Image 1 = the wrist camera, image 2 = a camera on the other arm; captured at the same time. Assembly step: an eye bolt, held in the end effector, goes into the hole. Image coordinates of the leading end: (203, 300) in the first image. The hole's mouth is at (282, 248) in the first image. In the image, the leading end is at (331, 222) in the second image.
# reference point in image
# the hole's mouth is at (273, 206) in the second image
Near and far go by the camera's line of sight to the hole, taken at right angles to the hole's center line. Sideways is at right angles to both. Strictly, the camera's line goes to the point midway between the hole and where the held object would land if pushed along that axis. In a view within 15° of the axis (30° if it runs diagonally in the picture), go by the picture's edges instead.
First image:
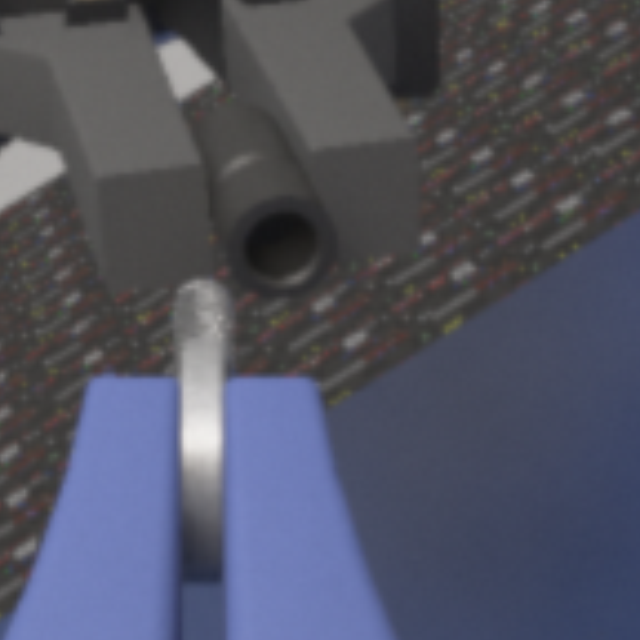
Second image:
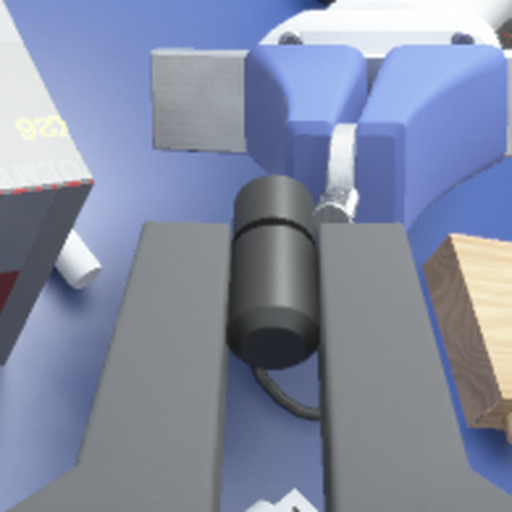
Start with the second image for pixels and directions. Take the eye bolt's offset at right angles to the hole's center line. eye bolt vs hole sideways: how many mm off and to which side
6.8 mm, right

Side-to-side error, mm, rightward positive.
6.8 mm
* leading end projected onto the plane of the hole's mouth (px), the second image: (331, 227)
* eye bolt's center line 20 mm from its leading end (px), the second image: (347, 179)
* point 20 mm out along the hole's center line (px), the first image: (338, 368)

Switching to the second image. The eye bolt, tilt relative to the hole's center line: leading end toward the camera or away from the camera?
toward

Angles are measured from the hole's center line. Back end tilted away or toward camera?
away
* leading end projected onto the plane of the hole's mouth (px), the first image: (201, 294)

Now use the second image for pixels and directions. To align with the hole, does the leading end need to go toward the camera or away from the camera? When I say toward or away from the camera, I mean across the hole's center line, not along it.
toward

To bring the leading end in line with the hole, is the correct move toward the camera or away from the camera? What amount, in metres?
toward, 0.0035 m
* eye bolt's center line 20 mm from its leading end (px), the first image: (202, 506)
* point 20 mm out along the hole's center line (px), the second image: (274, 119)

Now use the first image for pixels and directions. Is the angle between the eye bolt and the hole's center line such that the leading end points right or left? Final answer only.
right

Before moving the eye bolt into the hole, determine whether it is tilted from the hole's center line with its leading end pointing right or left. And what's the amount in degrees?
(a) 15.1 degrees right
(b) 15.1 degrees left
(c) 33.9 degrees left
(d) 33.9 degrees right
a
